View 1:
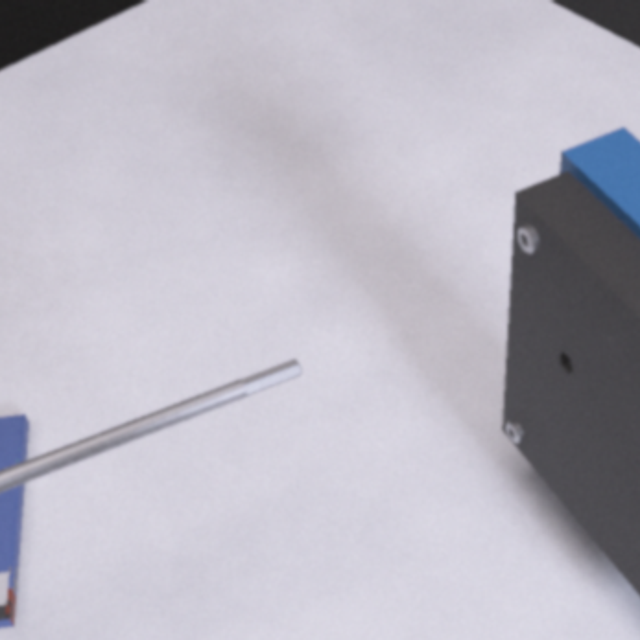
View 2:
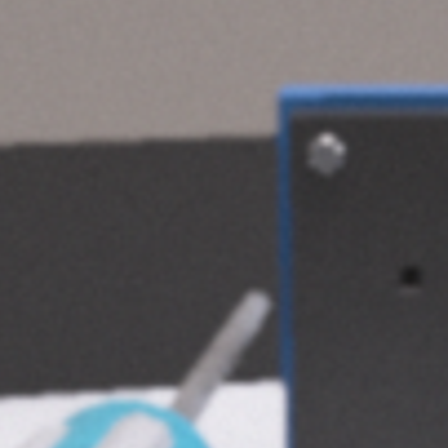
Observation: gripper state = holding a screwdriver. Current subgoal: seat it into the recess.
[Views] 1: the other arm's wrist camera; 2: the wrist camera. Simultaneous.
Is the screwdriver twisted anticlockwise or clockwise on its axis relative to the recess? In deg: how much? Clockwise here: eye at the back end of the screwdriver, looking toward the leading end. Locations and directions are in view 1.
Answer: Unclear from this view: probably between 21 deg clockwise and 24 deg anticlockwise. A closer look or another angle would help.
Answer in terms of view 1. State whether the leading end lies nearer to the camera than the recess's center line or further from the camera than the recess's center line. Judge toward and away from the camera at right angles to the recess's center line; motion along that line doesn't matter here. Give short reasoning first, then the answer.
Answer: Leading end at (298, 366), recess at (565, 362)
Gap along the axis ≈ 41.2 mm
Pushed straight in, it lands at (506, 277)
Its miss has a component of 20.8 px further from the camera
Scale that way ≈ 2.47 px/mm
Offset = 20.8 / 2.47 = 8.4 mm
=> Further
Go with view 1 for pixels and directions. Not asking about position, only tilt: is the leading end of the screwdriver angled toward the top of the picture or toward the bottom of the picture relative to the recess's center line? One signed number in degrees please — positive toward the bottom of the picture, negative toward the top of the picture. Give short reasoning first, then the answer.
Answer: Leading end at (298, 366)
30 mm back along its center line: (125, 433)
If it were straight, that would be at (128, 440)
The difference has a component of 7.4 px toward the top of the picture
At about 6.44 px/mm, that's 7.4 / 6.44 = 1.1 mm
Its back end leans asin(1.1 / 30) = 2° that way, so its leading end points toward the bottom of the picture
=> 2
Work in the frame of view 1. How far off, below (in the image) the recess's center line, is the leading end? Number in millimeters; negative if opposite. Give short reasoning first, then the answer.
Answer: Leading end at (298, 366), recess at (565, 362)
Gap along the axis ≈ 41.2 mm
Pushed straight in, it lands at (506, 277)
Its miss has a component of 102.1 px toward the top of the picture
Scale that way ≈ 5.73 px/mm
Offset = 102.1 / 5.73 = 17.8 mm
=> -17.8
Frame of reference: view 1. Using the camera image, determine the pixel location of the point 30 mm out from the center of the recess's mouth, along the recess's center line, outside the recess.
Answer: (416, 432)
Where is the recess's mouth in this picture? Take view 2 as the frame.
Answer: (411, 279)
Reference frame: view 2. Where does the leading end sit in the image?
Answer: (257, 304)
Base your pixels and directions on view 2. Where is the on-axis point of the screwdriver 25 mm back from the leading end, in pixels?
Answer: (230, 343)
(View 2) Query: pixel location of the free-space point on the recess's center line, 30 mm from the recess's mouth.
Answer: (409, 321)
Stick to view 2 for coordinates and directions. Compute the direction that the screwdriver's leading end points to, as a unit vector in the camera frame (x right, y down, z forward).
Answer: [0.05, -0.16, 0.99]
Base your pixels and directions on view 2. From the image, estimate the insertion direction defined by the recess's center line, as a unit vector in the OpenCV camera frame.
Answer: [0.02, -0.18, 0.98]
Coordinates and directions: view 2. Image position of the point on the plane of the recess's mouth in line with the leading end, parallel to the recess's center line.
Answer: (281, 249)
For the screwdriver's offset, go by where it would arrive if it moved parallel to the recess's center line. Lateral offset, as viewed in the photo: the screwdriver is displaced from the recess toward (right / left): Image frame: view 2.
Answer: Left
